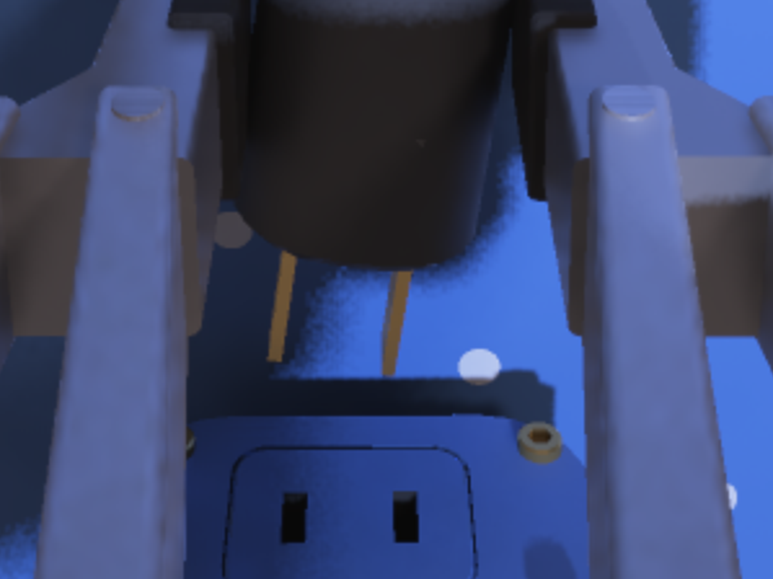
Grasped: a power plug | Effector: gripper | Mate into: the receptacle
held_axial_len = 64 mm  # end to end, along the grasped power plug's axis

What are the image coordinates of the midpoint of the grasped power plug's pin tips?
(331, 352)
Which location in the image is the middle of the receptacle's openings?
(349, 517)
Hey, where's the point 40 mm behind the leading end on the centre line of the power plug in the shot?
(380, 34)
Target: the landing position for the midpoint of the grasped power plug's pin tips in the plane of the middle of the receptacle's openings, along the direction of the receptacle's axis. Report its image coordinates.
(334, 493)
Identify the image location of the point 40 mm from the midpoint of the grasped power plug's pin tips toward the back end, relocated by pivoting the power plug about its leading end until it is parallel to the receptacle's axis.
(325, 29)
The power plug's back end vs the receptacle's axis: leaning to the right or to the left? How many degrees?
Right, 8°
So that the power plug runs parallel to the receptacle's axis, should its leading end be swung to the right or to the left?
Right
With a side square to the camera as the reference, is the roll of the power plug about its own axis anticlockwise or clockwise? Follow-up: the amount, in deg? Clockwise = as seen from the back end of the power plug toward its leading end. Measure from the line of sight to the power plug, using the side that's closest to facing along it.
Anticlockwise, 4°
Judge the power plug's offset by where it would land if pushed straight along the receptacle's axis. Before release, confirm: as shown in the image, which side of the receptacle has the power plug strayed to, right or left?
Left
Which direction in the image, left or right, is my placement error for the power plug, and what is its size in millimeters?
Left, 1.8 mm
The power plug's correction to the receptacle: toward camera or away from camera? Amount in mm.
Toward camera, 3.6 mm.
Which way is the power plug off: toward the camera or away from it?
Away from the camera, 3.6 mm.
